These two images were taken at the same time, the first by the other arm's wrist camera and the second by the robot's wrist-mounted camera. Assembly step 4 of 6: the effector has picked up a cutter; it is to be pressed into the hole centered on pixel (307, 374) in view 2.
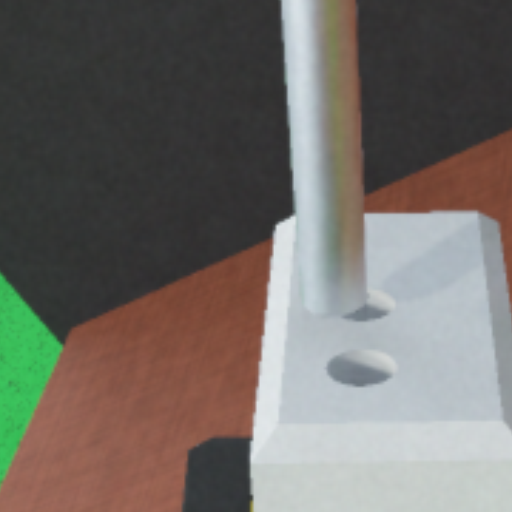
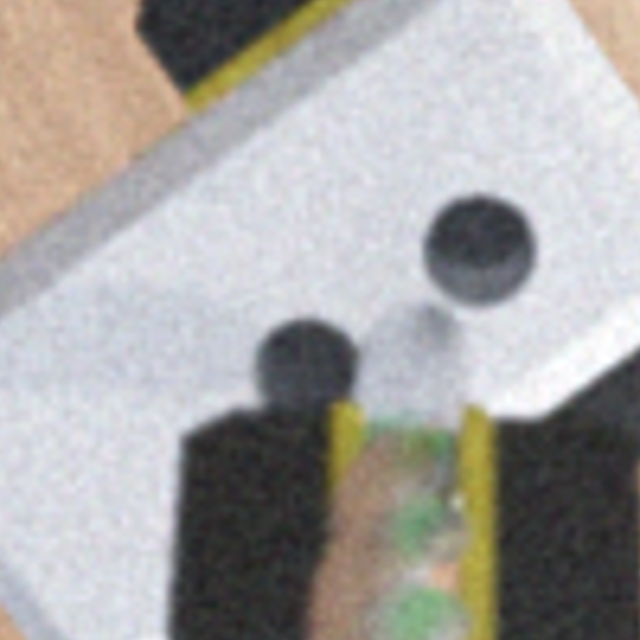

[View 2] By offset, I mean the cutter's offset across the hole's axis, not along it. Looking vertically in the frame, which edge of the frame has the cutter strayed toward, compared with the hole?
The top edge

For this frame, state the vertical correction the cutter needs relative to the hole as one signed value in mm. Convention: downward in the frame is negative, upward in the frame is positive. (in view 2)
-1.3 mm

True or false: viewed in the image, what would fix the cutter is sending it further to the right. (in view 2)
False

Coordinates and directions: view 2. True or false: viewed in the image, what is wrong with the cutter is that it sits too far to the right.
True

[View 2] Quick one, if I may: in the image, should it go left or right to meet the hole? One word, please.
left
